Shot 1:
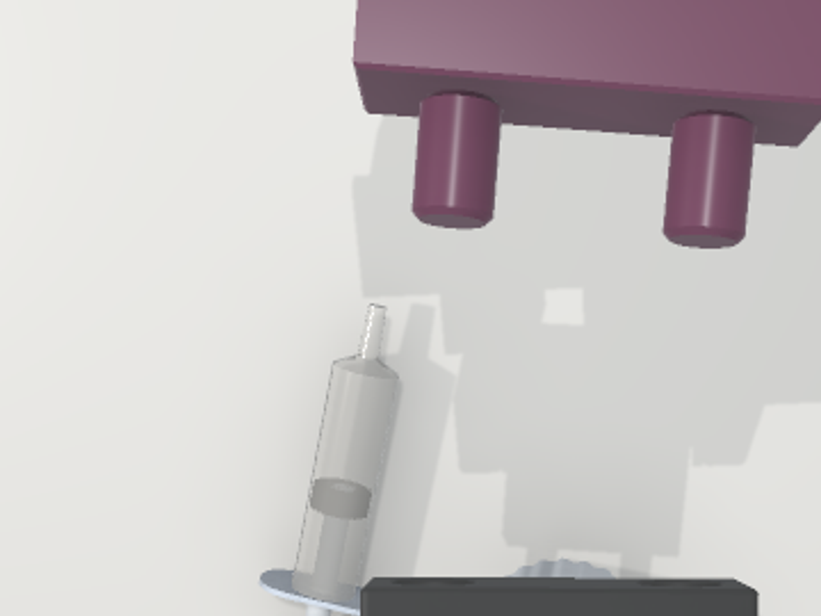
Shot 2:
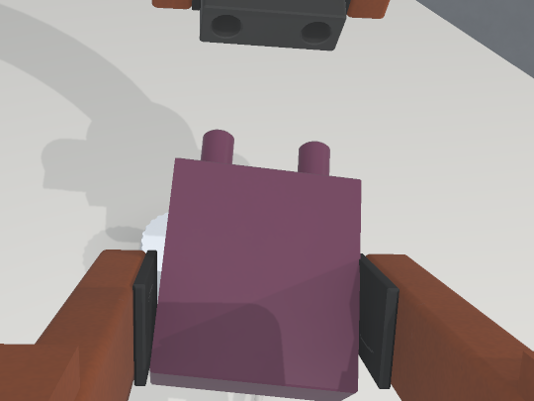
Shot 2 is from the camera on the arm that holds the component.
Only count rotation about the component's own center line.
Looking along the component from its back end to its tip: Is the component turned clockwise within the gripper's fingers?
Yes
